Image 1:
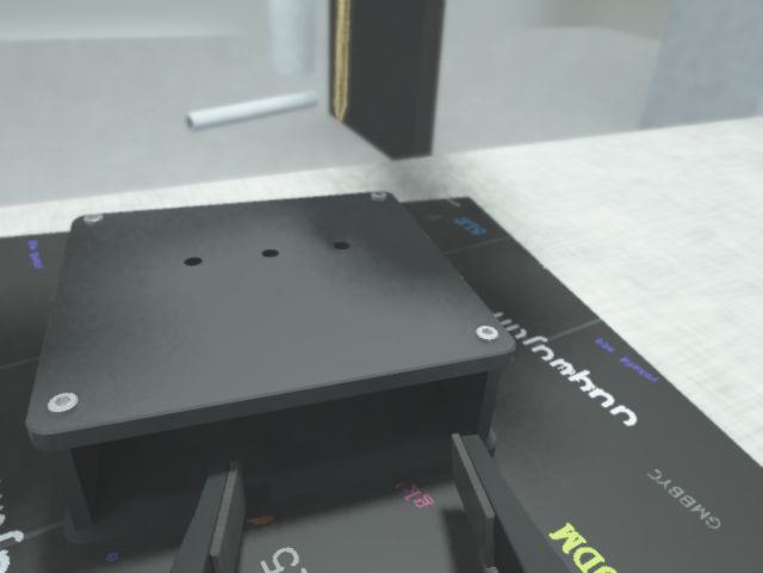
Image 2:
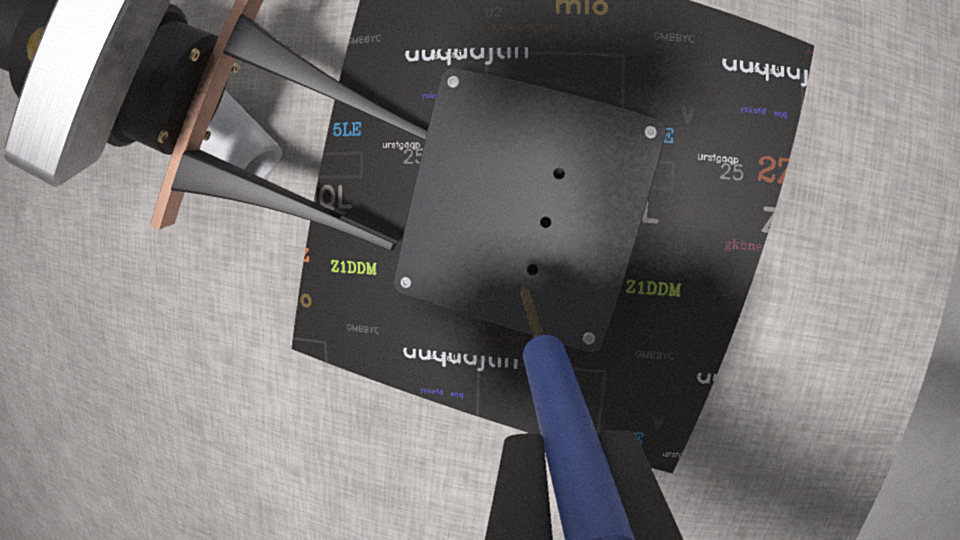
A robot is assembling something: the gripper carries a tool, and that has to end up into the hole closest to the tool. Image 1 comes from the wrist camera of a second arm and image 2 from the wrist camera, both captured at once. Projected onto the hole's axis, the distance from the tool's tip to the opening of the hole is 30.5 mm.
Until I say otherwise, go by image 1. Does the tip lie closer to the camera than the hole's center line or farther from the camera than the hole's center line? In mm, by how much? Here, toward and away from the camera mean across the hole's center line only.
Farther, 0.4 mm
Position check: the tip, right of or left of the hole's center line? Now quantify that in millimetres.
Left, 0.9 mm
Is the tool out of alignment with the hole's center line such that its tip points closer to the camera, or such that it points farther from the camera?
Closer
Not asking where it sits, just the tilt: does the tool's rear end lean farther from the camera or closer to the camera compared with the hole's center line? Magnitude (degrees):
Farther, 18°
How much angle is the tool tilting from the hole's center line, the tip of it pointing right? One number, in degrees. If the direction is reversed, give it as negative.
-1
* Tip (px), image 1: [339, 124]
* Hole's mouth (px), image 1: [341, 245]
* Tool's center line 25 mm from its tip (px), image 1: [343, 4]
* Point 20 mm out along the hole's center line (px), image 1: [342, 169]
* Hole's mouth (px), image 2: [532, 269]
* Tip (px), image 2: [523, 287]
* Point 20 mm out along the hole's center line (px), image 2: [525, 281]
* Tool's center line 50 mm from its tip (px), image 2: [550, 375]
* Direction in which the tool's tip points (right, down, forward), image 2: [-0.05, -0.37, 0.93]
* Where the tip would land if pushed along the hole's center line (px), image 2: [534, 268]
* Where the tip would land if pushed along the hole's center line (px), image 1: [338, 244]
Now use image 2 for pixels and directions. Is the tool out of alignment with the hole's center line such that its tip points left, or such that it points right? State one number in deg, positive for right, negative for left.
-15
